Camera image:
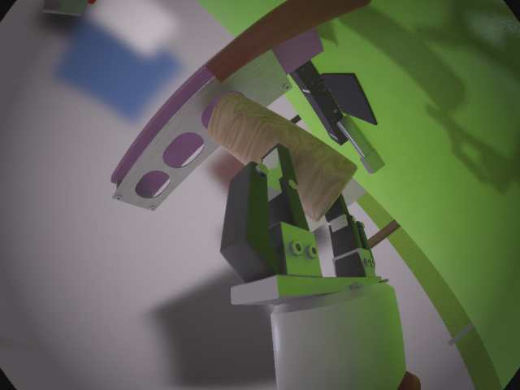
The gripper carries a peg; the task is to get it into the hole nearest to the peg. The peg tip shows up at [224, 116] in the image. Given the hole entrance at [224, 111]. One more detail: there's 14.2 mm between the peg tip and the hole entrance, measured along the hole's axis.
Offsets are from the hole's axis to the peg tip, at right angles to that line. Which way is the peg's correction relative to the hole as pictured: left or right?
Right
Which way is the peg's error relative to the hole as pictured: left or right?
Left
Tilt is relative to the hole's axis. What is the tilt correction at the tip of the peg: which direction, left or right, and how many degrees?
Right, 19°
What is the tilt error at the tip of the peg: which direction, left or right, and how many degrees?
Left, 19°
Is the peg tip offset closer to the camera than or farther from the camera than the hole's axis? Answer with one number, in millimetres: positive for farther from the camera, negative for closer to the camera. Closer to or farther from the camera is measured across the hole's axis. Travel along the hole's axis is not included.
-6.0
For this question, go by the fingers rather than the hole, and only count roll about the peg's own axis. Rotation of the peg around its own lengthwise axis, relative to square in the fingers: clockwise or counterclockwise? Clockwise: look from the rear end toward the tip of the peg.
Counterclockwise
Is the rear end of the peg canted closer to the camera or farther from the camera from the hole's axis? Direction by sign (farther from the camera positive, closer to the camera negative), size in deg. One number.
10
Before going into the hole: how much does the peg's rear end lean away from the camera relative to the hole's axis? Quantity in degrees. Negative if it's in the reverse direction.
10
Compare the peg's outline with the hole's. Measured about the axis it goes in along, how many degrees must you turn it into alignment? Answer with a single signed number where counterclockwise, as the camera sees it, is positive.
-26 degrees
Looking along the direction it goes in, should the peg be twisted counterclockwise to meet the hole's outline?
No.
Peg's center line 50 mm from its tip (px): [277, 150]
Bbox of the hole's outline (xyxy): [201, 90, 247, 131]
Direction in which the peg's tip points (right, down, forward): [-0.71, -0.61, 0.34]
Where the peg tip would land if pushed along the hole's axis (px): [219, 107]
